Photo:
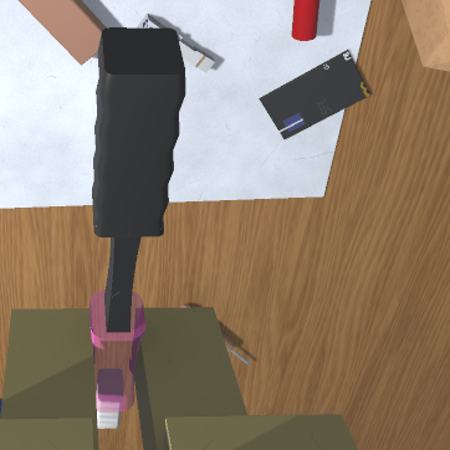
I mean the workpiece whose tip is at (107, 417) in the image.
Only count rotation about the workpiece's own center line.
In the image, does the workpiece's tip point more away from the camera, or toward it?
away
